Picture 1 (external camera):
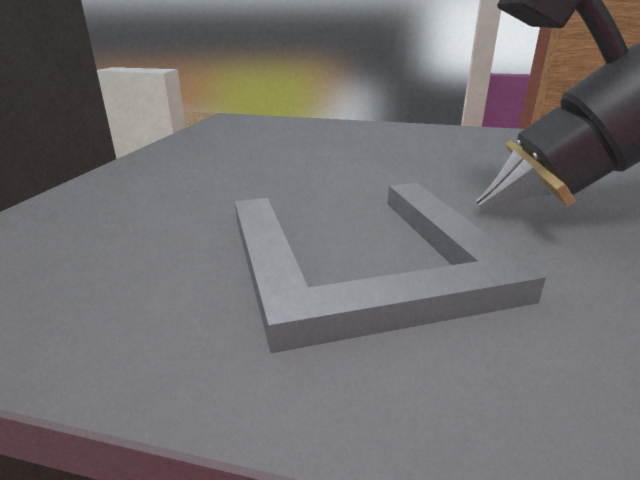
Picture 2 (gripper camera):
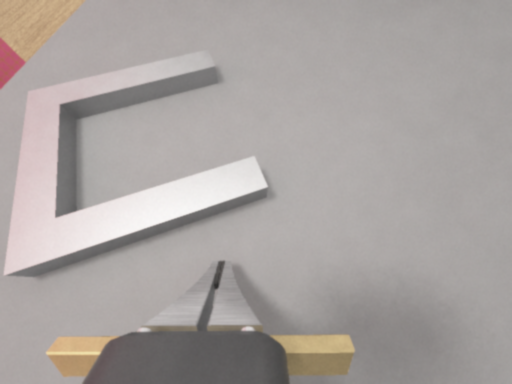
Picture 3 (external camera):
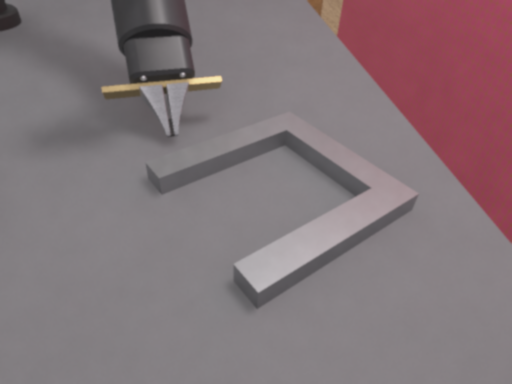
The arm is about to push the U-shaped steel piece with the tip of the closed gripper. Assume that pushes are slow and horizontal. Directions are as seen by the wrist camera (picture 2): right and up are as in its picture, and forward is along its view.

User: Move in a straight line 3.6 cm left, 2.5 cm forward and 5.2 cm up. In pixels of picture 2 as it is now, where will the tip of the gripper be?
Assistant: [176, 176]

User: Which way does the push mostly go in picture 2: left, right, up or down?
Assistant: up

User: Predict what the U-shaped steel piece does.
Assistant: It slides, and turns counterclockwise by about 5° (seen from above).
